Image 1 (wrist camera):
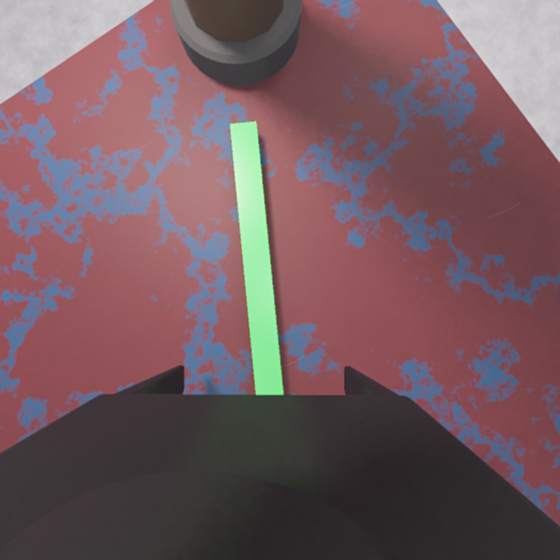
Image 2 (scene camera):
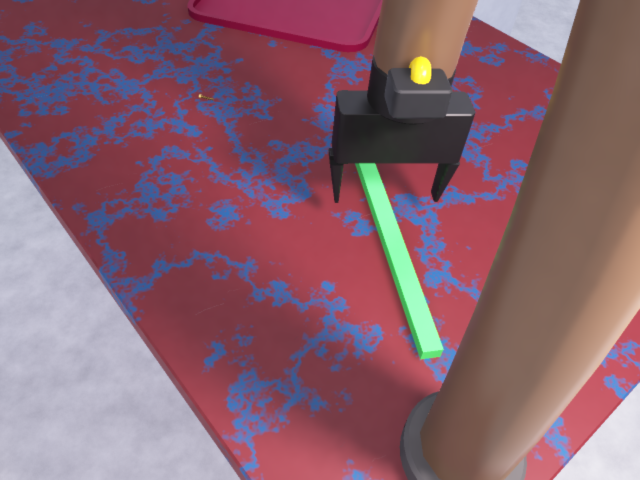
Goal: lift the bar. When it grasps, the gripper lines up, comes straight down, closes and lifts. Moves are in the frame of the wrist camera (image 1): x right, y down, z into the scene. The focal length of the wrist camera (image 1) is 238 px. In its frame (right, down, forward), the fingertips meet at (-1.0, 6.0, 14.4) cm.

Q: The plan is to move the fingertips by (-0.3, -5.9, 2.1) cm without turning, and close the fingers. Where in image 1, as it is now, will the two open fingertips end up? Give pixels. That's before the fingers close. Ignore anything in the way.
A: (191, 282) and (331, 282)

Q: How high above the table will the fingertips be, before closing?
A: 0.6 cm

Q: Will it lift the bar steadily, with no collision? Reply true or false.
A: true
